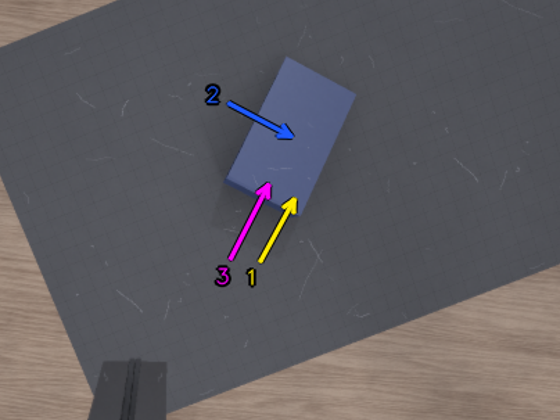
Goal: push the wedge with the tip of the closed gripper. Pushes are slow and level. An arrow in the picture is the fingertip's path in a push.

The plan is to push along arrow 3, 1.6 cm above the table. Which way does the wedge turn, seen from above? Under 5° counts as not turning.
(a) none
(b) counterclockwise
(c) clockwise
a
